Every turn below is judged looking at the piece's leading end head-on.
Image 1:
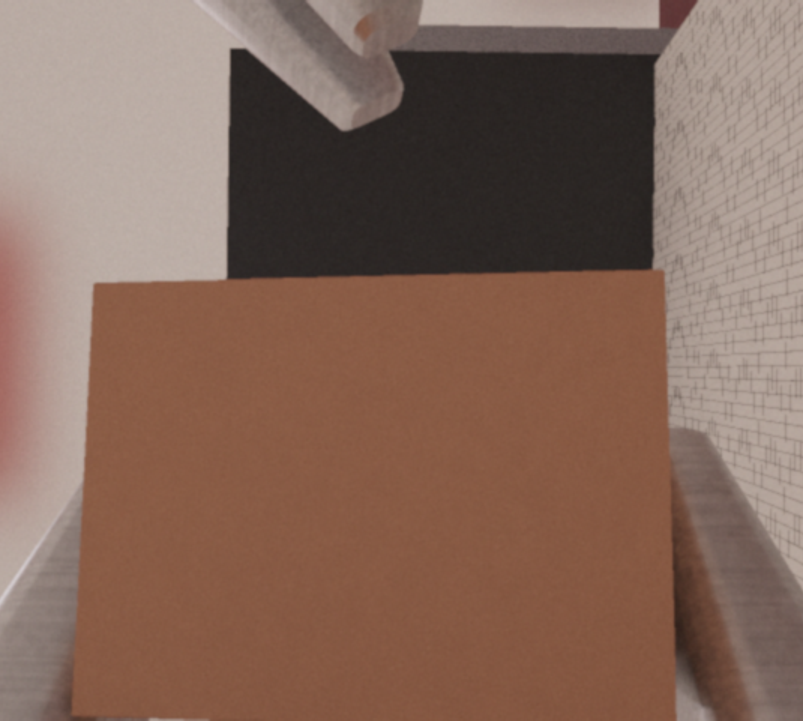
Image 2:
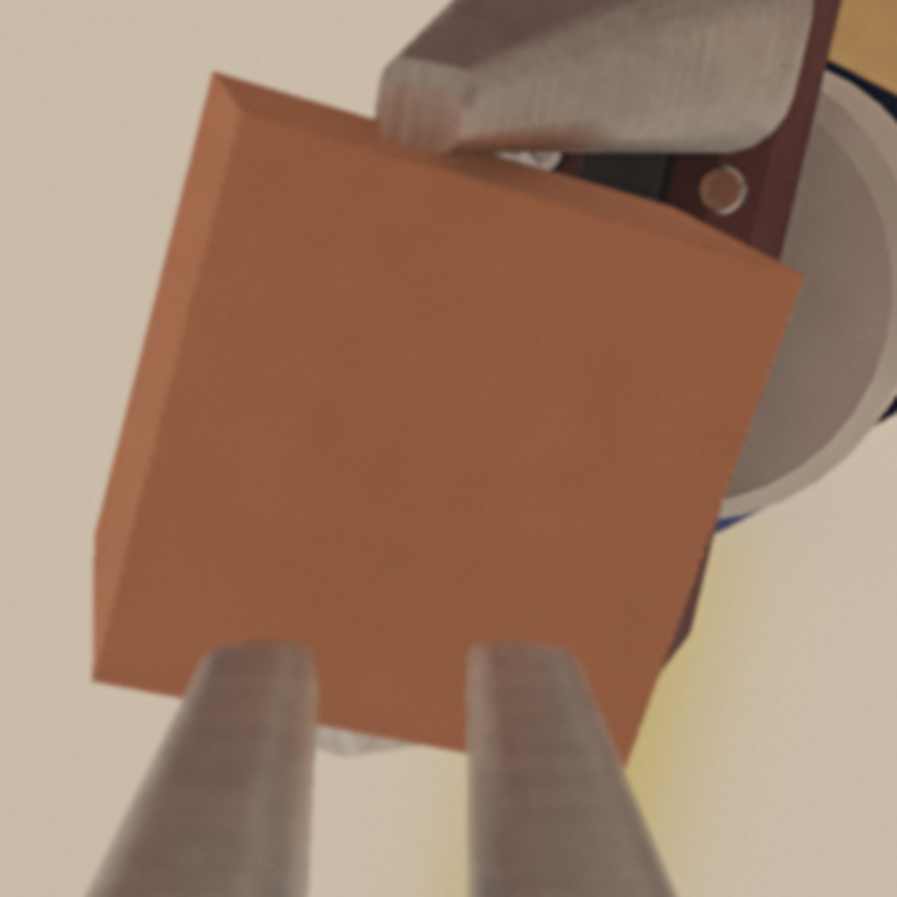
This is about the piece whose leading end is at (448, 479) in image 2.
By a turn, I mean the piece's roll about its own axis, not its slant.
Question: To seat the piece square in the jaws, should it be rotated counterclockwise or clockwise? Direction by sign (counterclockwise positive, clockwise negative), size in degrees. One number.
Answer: 7
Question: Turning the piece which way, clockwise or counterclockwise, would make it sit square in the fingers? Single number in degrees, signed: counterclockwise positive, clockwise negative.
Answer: 7
